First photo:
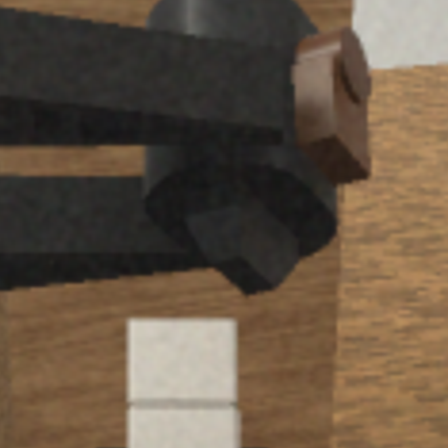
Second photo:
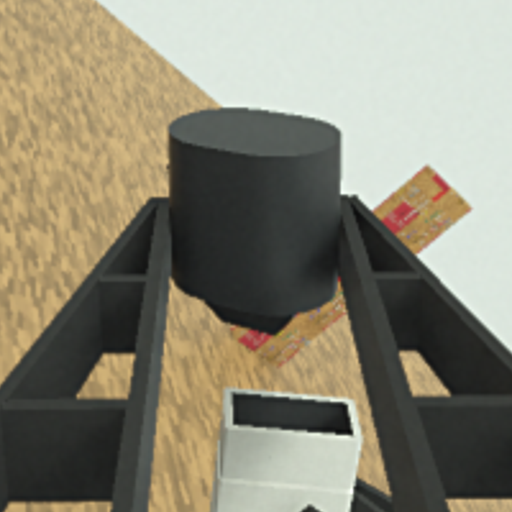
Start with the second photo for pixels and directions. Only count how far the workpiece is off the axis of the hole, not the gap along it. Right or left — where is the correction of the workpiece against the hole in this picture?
Right
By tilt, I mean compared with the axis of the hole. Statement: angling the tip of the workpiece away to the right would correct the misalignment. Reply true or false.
false
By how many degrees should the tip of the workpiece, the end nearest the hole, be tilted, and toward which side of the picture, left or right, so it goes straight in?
7° to the left
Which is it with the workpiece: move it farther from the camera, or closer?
Move it closer to the camera, 7.1 mm.
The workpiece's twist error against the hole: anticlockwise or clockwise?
The twist error is clockwise.
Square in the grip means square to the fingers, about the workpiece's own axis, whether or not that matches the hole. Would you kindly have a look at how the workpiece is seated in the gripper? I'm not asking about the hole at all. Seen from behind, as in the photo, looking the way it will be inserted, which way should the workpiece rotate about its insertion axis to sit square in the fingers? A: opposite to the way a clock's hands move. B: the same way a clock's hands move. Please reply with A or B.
A
